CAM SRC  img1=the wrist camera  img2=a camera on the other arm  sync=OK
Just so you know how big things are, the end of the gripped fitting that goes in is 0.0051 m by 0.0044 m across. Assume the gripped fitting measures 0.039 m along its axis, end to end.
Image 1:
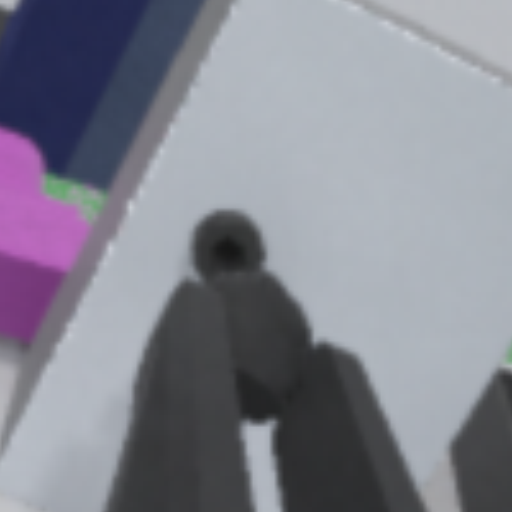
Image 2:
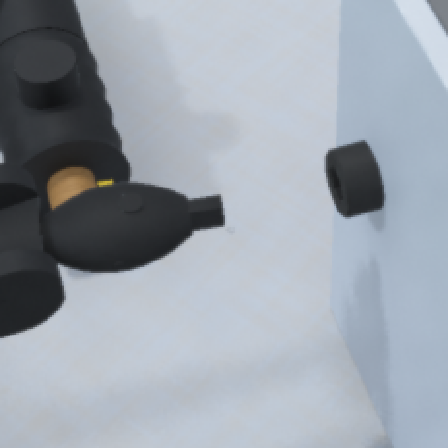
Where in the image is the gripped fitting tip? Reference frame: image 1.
(262,285)

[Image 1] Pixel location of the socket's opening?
(228,256)

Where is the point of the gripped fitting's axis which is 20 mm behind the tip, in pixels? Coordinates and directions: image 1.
(251,335)

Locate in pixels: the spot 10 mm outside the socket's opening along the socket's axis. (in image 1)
(232,279)

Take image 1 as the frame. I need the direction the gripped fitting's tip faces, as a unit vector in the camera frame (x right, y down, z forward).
[0.11, -0.23, 0.97]

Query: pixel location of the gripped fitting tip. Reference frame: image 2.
(222,210)

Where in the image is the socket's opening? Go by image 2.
(335,184)

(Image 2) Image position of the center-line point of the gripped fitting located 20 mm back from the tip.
(86,231)

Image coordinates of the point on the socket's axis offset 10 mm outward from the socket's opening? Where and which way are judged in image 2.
(274,201)

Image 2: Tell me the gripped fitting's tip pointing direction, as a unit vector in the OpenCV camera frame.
[0.97, -0.12, 0.20]

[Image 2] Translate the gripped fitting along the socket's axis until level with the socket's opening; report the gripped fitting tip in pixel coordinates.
(341,178)

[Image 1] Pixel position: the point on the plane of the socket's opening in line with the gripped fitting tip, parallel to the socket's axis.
(252,240)

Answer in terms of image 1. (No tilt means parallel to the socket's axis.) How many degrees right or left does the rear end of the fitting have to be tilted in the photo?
7° right.

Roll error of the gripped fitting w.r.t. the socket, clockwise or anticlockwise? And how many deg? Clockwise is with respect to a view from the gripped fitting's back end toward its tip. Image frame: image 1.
Unclear from this view: somewhere between 6° clockwise and 29° anticlockwise. I'd look again from closer, or from another side.

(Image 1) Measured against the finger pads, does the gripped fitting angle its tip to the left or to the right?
right

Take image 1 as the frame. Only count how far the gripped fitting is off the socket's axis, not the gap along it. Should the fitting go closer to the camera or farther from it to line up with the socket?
Farther

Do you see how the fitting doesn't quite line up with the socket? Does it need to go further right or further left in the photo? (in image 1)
It needs to go further left.

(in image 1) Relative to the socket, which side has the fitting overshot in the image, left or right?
Right

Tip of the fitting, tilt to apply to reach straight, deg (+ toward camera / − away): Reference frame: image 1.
5°

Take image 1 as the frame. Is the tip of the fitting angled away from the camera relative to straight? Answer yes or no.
yes

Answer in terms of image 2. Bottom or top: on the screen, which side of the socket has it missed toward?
top

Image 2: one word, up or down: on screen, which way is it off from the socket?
up
